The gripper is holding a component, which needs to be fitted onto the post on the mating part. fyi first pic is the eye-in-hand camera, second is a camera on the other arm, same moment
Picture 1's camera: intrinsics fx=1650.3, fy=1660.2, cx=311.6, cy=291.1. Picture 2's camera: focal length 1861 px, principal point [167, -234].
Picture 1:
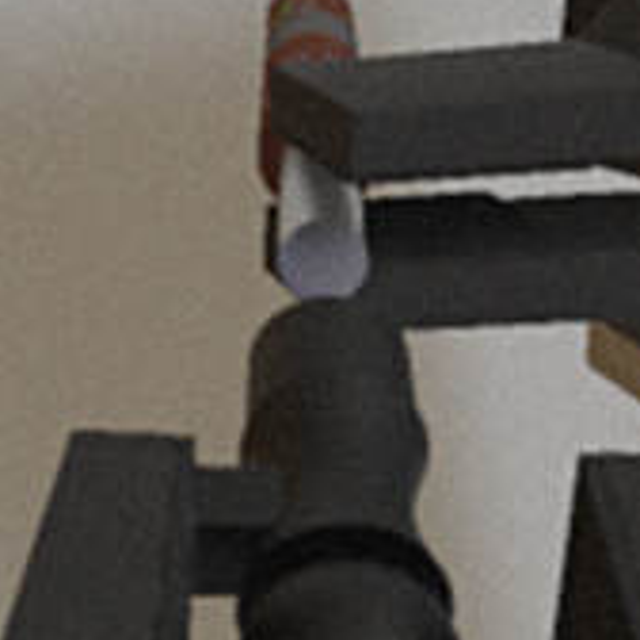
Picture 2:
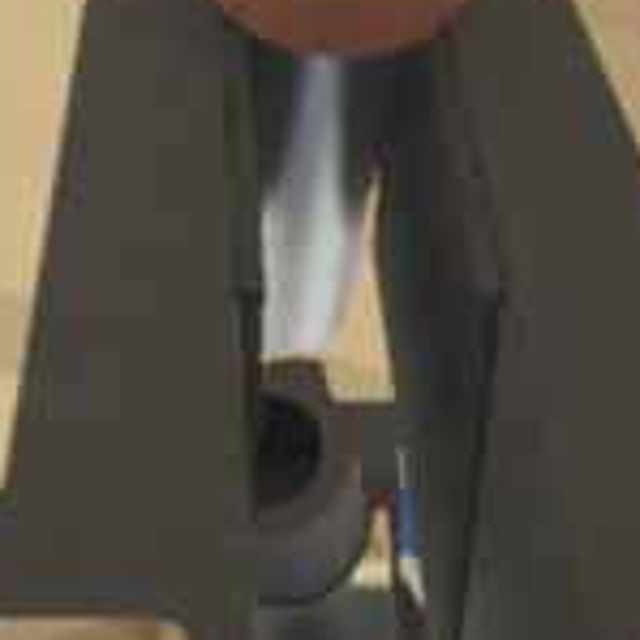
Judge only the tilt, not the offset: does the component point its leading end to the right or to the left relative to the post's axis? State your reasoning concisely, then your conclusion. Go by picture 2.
Leading end at [265, 449]
30 mm back along its center line: [306, 596]
If it were straight, that would be at [246, 589]
The difference has a component of 59.9 px to the right
At about 11.87 px/mm, that's 59.9 / 11.87 = 5.0 mm
Its tail end leans asin(5.0 / 30) = 10° that way, so its leading end points to the left
Answer: Left
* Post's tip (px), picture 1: [323, 261]
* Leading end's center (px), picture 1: [328, 365]
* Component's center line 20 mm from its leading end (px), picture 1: [339, 521]
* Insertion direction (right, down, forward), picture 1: [-0.01, -0.34, 0.94]
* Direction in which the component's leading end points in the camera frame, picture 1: [-0.03, -0.49, 0.87]
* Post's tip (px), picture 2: [286, 290]
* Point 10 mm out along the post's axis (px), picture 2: [277, 358]
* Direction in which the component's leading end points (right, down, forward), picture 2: [-0.15, -0.68, -0.72]
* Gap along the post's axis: 25.3 mm
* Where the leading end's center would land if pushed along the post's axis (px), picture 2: [286, 290]
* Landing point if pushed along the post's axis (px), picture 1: [323, 261]
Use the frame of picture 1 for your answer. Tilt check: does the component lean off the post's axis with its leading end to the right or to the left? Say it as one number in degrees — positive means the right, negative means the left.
0
